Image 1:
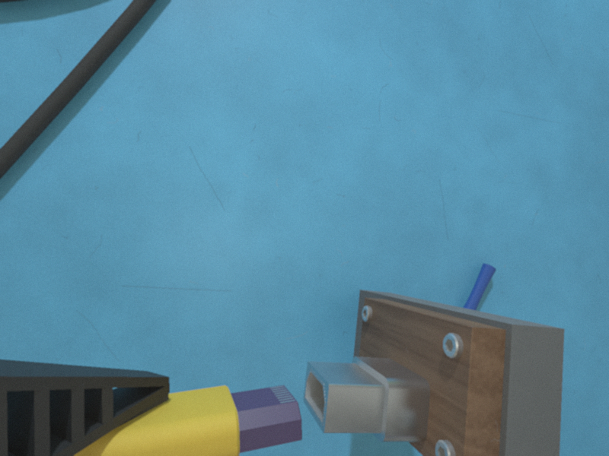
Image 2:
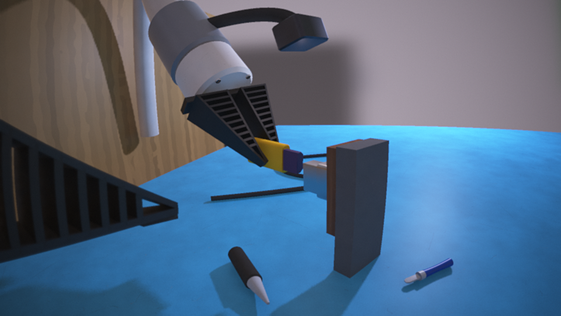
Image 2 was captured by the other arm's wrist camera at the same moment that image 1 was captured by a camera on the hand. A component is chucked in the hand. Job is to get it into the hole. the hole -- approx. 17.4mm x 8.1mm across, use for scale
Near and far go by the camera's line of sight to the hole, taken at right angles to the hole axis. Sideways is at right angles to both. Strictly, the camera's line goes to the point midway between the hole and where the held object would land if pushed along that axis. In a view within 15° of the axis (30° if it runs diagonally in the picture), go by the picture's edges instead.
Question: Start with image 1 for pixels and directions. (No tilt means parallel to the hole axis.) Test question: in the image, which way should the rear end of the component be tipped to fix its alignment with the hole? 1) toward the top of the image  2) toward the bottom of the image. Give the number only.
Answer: 1
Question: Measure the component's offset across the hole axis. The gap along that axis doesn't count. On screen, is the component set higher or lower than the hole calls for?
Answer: lower
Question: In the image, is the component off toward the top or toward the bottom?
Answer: Bottom
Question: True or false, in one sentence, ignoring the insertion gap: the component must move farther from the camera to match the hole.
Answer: True, it must move farther from the camera.
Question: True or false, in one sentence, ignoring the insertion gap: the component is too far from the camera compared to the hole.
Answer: False, it is not too far from the camera.
